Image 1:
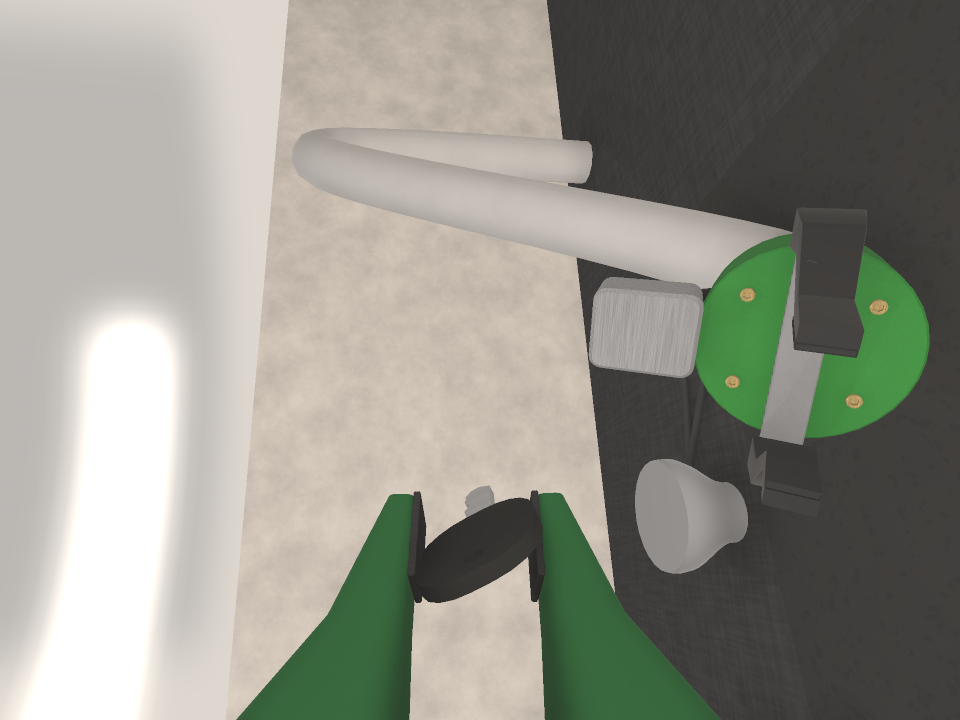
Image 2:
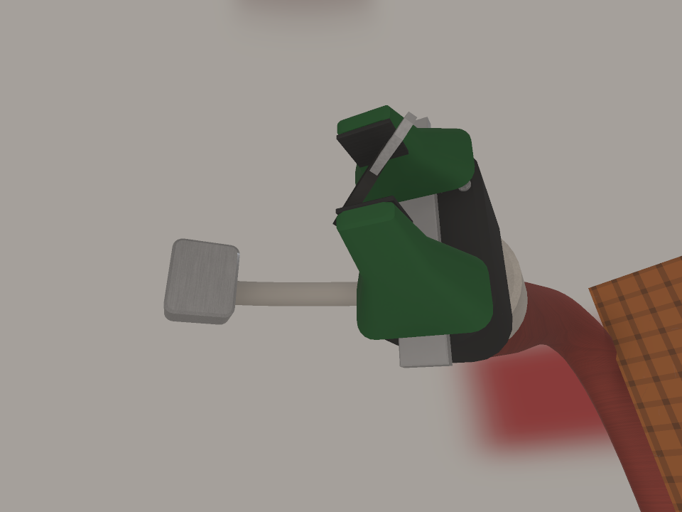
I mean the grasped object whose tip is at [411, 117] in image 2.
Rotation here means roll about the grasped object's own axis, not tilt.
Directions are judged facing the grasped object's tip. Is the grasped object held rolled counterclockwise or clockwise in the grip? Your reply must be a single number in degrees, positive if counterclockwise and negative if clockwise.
-27.6
